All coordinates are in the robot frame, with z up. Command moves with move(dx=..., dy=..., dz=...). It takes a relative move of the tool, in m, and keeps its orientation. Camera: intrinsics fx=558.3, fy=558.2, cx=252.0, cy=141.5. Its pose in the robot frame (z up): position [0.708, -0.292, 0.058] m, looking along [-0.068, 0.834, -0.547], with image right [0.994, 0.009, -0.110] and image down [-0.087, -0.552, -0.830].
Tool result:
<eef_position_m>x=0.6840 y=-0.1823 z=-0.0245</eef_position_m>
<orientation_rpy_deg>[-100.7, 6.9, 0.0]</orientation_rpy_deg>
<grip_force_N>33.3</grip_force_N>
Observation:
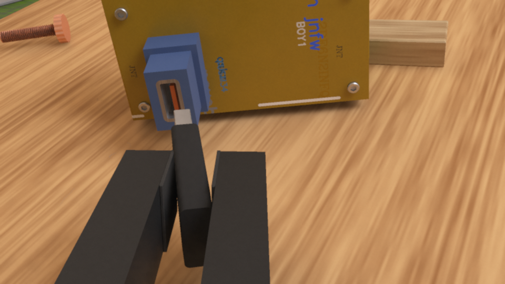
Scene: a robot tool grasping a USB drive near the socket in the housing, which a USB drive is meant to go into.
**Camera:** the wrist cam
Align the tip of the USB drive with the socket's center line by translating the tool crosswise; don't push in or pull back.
move(dx=-0.0055, dy=0.0000, dz=-0.0001)
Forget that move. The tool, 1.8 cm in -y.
move(dx=0.0000, dy=-0.0180, dz=0.0000)
